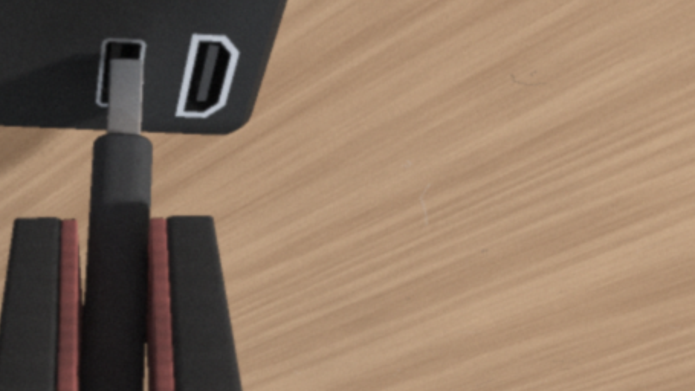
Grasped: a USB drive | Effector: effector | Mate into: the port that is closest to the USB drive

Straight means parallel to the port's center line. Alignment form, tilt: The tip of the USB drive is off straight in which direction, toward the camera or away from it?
The tip is off straight by 13° toward the camera.

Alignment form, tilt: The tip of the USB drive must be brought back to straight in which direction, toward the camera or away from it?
The tip must be brought back 13° away from the camera.

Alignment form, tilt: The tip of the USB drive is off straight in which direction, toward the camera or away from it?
The tip is off straight by 13° toward the camera.

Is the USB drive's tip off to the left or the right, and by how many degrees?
The right, 4°

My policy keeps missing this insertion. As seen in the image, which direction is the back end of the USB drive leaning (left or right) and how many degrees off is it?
Left, 4 degrees

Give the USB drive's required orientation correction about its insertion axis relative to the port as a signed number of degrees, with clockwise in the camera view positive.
5°

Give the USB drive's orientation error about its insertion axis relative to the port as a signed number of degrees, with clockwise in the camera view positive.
-5°

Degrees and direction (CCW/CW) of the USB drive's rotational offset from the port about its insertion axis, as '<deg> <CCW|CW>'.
5 CCW

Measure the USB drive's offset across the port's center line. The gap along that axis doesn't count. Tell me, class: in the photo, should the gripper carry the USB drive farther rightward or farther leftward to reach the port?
It should carry it farther leftward.

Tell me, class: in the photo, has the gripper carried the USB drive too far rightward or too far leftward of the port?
It has carried it too far rightward.
